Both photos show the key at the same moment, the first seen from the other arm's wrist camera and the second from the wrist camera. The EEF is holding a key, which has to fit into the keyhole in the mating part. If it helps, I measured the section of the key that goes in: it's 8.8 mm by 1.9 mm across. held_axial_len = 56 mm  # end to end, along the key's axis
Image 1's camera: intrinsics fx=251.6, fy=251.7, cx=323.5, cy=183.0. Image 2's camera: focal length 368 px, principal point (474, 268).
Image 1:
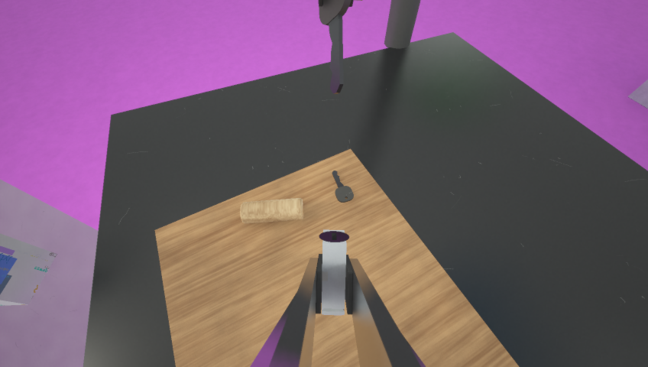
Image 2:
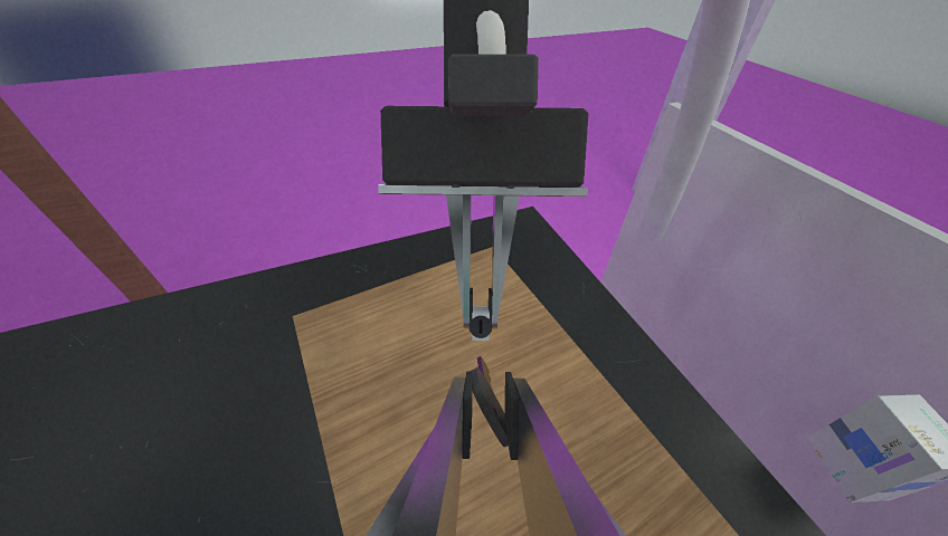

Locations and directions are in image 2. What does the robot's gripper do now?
Tilt the key's back end 2° to the left and 3° toward the top of the picture, pivoting on its leading end. Turn it 30° clockwise, as seen from its back end. Move the key 4.4 mm toward the top of the picture. Then push it straight in.
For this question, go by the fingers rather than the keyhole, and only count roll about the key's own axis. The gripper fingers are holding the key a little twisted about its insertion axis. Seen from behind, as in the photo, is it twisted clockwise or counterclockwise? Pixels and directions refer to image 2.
Counterclockwise
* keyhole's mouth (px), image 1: (334, 236)
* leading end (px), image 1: (336, 93)
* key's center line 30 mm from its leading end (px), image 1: (335, 23)
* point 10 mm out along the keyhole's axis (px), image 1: (334, 216)
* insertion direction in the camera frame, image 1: [-0.01, 0.99, 0.17]
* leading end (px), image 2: (483, 362)
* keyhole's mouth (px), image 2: (480, 326)
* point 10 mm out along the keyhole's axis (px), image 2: (481, 329)
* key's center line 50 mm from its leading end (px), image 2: (492, 413)
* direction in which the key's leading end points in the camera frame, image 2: [-0.03, -0.07, 1.00]
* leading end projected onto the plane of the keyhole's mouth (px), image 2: (481, 333)
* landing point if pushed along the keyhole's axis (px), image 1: (333, 233)
